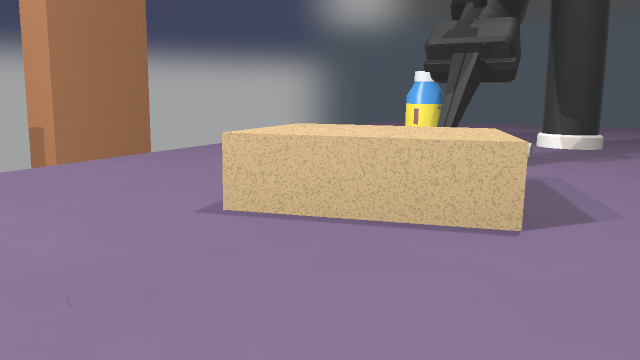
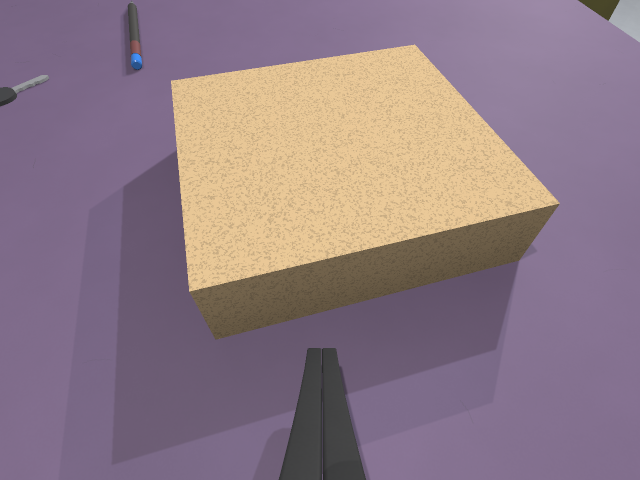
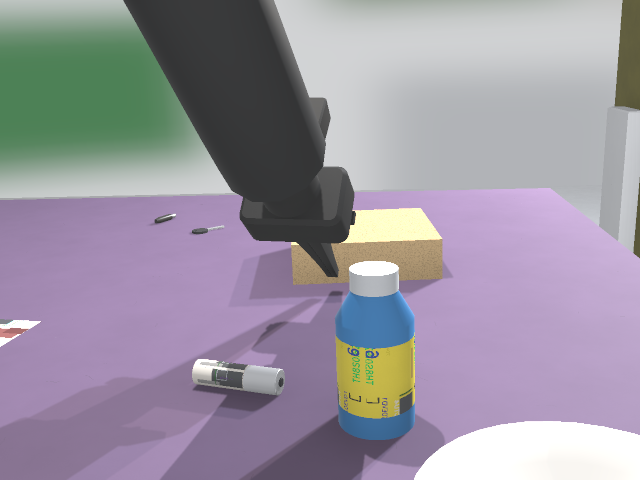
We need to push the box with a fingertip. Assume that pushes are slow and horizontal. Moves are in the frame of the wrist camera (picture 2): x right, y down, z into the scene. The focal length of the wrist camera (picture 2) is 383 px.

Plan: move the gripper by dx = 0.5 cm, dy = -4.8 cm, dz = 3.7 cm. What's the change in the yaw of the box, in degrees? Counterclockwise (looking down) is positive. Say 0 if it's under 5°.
0

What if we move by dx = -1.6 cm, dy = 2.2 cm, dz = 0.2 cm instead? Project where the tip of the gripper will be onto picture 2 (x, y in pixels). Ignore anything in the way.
(279, 412)

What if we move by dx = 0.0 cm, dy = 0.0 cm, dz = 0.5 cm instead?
(321, 352)

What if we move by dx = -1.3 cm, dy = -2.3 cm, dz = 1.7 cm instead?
(291, 290)

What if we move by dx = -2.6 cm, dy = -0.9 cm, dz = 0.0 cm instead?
(253, 333)

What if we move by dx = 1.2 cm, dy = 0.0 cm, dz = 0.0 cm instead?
(352, 356)
